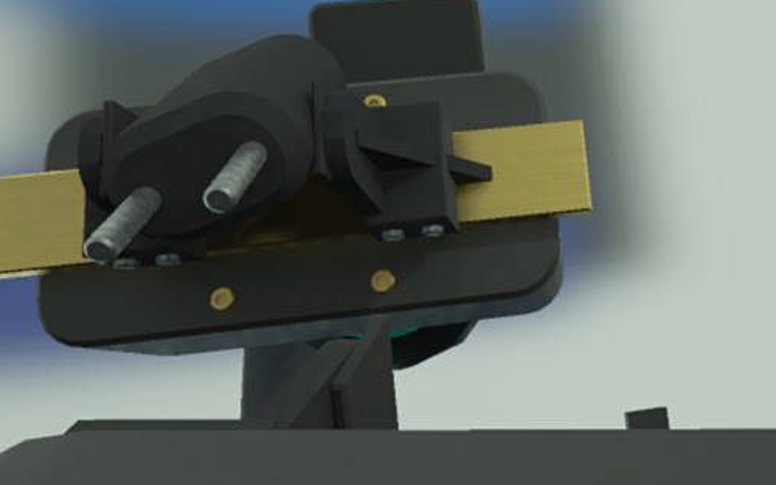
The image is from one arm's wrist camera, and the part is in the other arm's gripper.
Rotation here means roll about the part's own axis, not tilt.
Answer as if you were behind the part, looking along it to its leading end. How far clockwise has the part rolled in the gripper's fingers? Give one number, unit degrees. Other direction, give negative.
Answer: 19
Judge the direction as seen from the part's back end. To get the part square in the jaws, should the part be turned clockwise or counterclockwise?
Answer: Counterclockwise
